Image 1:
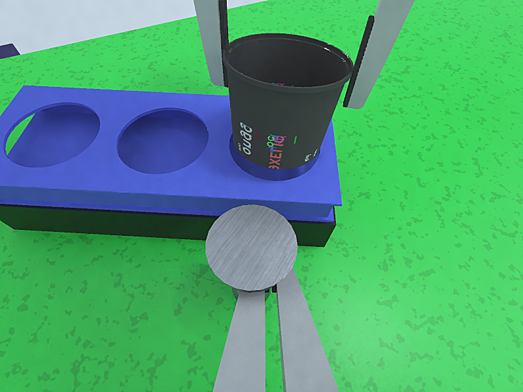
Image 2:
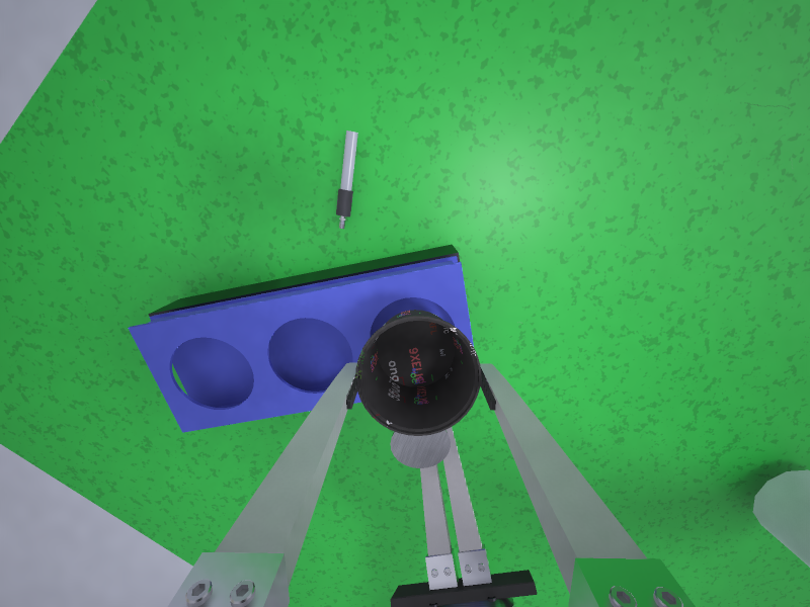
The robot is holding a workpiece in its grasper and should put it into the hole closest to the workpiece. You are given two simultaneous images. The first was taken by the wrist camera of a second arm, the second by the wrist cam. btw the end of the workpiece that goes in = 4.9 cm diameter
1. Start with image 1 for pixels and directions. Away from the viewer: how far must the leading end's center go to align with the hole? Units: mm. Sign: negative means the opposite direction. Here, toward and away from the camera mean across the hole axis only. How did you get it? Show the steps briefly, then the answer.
Image 1: leading end at (276, 140), hole at (274, 144)
Image 2: leading end at (415, 349), hole at (413, 338)
Let g be the gap along the axis, d the offset away from image 1's camera, and s the offset to the right in image 1
s ≈ 0.9 mm
In image 1 it looks 2.3 mm out along the axis: 0.68 g + 0.73 d = 2.3
In image 2 it looks 6.7 mm out along the axis: 0.43 g - 0.9 d - 0.1 s = 6.7
Solving: g = 7.6 mm, d = -3.9 mm
Final answer: +3.9
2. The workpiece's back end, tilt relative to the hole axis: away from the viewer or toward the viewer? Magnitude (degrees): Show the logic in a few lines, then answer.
If it were straight, the workpiece would be seen about 44° from end-on
It's seen about 54° from end-on
Its back end leans 54 - 44 = 10° away from the viewer, so its leading end points toward the viewer
Final answer: away, 10°
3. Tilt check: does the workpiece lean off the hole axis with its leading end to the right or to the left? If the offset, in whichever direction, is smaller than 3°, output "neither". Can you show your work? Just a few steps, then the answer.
Leading end at (276, 140)
30 mm back along its center line: (283, 89)
If it were straight, that would be at (281, 96)
The difference has a component of 1.9 px to the right
At about 2.07 px/mm, that's 1.9 / 2.07 = 0.9 mm
Its back end leans asin(0.9 / 30) = 2° that way, so its leading end points to the left
Final answer: neither
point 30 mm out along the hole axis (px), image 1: (278, 103)
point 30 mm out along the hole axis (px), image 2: (413, 362)
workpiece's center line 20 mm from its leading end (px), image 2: (416, 360)
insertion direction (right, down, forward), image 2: [0.00, -0.33, 0.94]
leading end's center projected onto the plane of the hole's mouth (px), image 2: (415, 344)
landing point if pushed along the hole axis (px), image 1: (275, 149)
